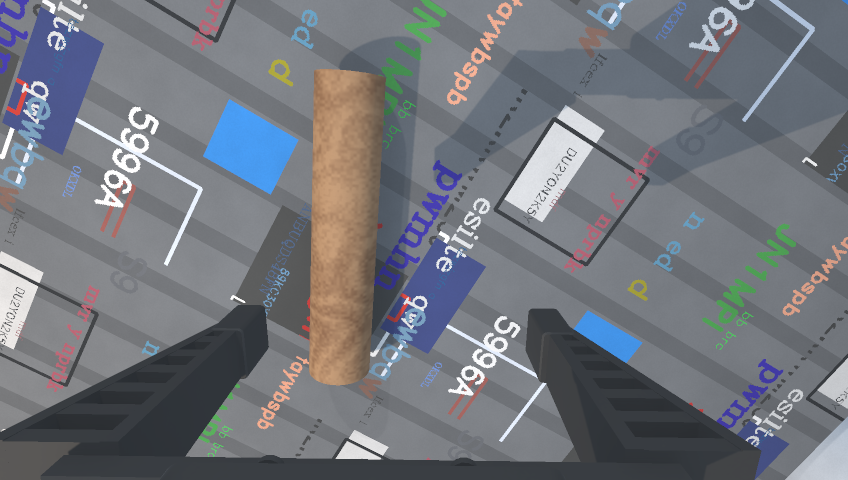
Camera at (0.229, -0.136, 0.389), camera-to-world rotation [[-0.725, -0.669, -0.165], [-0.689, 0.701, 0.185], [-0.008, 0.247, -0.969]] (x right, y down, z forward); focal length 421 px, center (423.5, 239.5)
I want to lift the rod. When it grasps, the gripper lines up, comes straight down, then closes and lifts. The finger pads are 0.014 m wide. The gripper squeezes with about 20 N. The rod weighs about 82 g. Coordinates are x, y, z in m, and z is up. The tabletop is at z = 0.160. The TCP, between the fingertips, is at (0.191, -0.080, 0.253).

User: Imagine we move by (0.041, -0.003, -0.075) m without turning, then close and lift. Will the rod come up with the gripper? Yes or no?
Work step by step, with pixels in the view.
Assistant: Open fingertips: (262, 206) and (441, 208)
Their height above the table: 0.018 m
Way in: clear.
The fingers overlap it by 0.016 m from their tips.
Width at the pads: 0.033 m
Once gripped, the pads press on it about 5° from head-on.
Weight: about 82 g
Center of mass: (344, 234), 0.014 m horizontally from the middle of where it's gripped
The pads can hold that.
Answer: Yes

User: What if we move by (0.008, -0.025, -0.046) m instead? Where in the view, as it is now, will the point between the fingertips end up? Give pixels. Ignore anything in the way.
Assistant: (428, 233)

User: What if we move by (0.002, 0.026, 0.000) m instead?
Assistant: (343, 373)

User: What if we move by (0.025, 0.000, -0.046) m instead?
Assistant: (363, 247)

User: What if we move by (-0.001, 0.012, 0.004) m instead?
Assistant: (373, 359)

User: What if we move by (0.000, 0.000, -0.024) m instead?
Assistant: (401, 302)

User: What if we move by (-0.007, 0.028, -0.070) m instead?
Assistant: (380, 311)

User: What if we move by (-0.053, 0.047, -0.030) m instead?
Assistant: (417, 440)
